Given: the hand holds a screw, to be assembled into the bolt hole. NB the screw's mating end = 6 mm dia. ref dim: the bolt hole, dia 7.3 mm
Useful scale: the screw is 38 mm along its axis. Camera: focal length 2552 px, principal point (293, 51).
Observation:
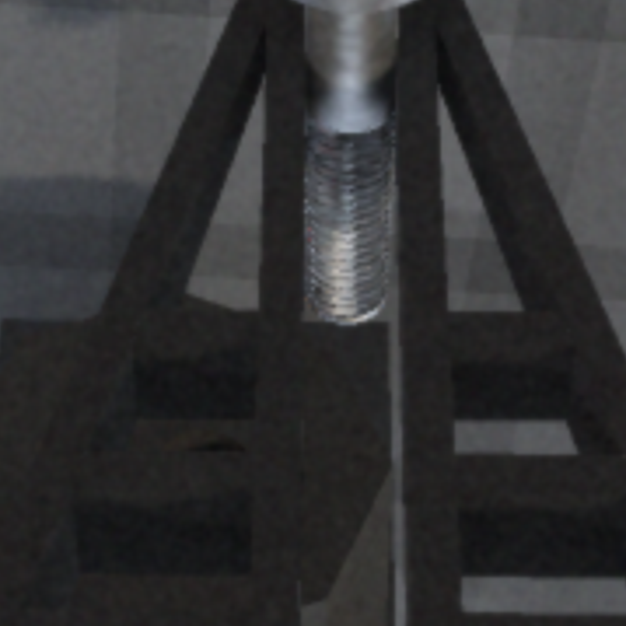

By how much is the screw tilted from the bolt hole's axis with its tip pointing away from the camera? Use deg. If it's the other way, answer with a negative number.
0.0
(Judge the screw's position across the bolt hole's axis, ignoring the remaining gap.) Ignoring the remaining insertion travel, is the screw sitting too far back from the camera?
No.
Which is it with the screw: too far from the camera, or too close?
Too close to the camera, 3 mm.
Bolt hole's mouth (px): (202, 468)
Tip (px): (345, 292)
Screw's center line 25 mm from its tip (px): (351, 30)
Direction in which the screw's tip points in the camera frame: [0.00, 0.72, 0.70]
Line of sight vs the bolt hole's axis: 36.7°
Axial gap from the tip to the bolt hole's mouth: 24 mm
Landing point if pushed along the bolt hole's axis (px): (341, 500)
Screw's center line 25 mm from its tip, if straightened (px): (351, 30)
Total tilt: 0.0°
